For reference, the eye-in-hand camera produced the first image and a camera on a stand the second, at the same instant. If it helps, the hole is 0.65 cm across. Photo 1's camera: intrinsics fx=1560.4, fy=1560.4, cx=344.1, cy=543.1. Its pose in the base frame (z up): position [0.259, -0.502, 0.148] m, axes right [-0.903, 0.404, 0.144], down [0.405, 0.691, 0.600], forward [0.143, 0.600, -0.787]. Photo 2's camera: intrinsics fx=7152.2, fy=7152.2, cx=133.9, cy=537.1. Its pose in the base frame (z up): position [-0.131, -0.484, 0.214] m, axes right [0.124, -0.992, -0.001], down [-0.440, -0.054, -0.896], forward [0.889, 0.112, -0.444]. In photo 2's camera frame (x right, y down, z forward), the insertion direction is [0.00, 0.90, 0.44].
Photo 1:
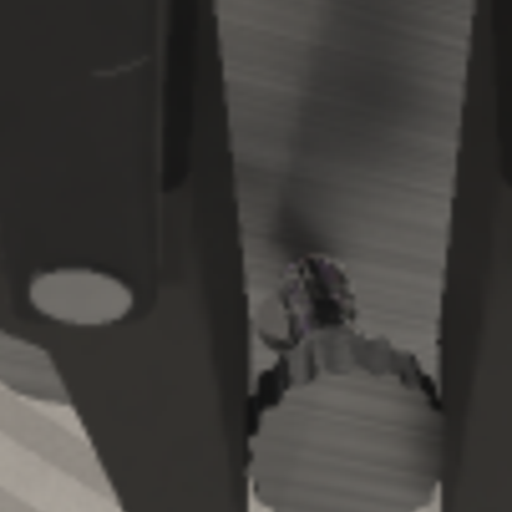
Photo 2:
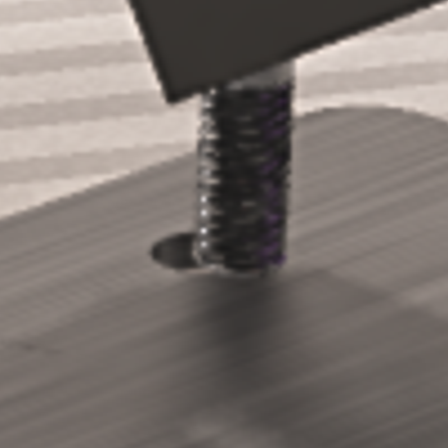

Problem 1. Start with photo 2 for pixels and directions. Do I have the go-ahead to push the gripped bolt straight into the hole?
No. Move the gripped bolt 2 mm left and 3 mm away from the camera. Then guide it straight in.
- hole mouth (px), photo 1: [292, 321]
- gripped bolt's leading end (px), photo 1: [314, 286]
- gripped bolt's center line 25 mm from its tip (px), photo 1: [347, 448]
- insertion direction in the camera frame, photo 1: [-0.14, -0.60, 0.79]
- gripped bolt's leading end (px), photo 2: [239, 259]
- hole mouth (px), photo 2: [202, 252]
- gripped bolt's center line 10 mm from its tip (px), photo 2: [246, 109]
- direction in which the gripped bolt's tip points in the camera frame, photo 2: [-0.03, 0.91, 0.42]
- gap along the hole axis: 1 mm
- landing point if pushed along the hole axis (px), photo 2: [239, 274]
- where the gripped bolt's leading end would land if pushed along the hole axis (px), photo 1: [313, 280]
